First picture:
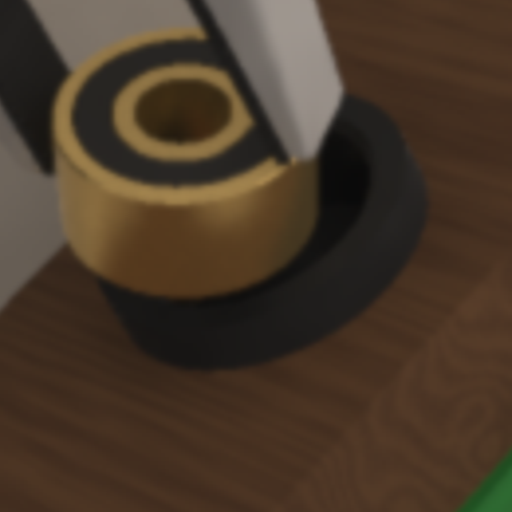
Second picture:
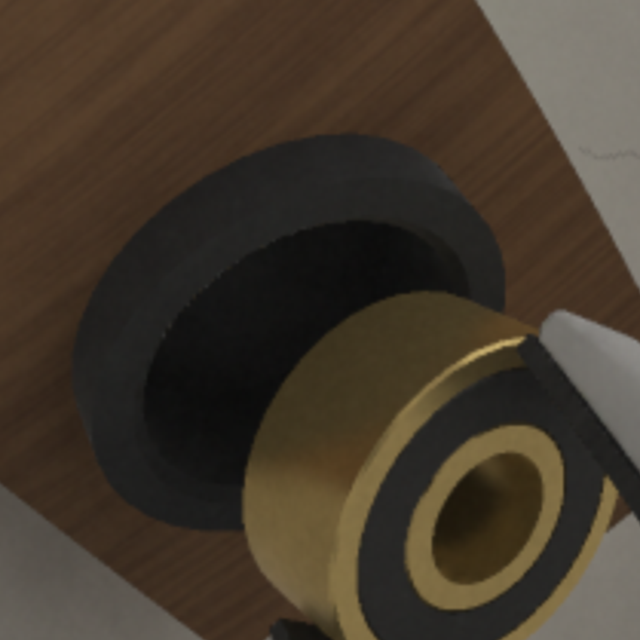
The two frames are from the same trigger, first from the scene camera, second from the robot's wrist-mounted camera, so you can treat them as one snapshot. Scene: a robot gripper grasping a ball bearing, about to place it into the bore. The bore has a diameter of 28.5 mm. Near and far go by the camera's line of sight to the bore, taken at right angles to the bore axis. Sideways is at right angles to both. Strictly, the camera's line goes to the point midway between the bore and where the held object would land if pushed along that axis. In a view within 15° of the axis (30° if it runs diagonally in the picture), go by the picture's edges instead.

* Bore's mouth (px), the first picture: (247, 206)
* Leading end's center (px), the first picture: (188, 205)
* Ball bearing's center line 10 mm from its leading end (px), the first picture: (184, 138)
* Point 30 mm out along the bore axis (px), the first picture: (135, 7)
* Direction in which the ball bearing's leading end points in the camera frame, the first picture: [0.09, 0.73, 0.67]
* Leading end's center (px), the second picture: (391, 456)
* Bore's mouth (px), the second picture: (308, 371)
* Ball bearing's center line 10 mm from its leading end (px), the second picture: (460, 500)
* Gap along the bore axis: 7.3 mm
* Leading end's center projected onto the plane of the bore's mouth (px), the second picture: (357, 399)
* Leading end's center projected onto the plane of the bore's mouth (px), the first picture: (215, 252)

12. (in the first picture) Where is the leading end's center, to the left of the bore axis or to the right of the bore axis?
Left

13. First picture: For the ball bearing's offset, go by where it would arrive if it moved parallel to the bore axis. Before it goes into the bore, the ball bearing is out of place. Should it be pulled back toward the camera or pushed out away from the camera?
Pushed out

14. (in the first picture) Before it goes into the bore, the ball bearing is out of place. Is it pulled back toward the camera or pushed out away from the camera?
Pulled back

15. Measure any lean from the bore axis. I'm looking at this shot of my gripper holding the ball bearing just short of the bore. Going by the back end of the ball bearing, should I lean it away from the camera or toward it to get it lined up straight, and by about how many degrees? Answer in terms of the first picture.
Away from the camera, 11°

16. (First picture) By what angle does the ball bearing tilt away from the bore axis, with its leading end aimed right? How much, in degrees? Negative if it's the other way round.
-19

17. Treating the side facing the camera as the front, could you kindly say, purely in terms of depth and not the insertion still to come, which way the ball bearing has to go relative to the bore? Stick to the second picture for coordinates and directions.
Toward the front

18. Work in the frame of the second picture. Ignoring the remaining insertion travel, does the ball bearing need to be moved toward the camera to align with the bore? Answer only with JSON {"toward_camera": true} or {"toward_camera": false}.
{"toward_camera": true}
